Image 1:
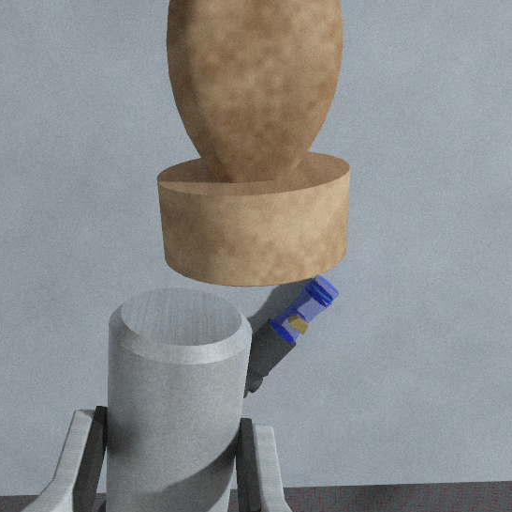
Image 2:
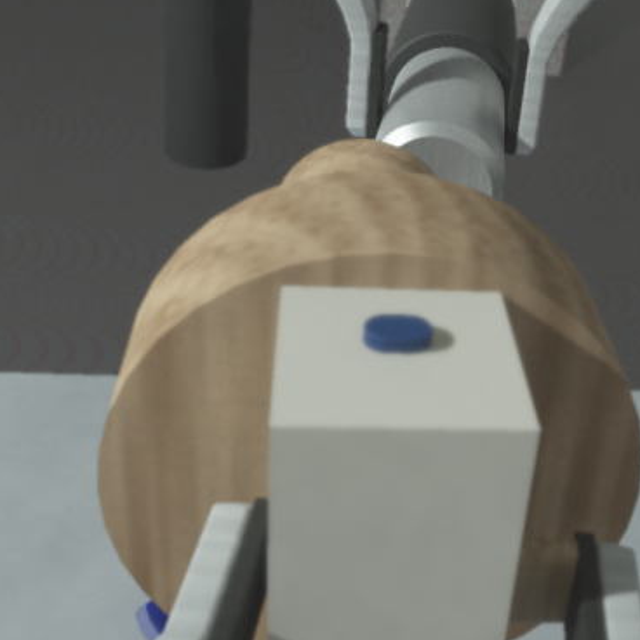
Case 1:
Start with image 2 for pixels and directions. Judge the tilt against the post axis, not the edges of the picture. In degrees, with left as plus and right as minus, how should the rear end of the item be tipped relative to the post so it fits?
+8.7°
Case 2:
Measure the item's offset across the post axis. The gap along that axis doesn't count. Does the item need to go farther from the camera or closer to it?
Closer to the camera, by 3 mm.
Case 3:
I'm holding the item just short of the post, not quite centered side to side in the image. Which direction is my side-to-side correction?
Rightward.
